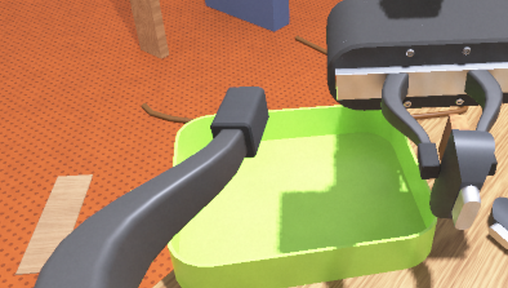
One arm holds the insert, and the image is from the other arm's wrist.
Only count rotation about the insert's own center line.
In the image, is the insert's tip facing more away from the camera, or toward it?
toward

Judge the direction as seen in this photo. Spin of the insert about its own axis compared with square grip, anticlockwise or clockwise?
clockwise
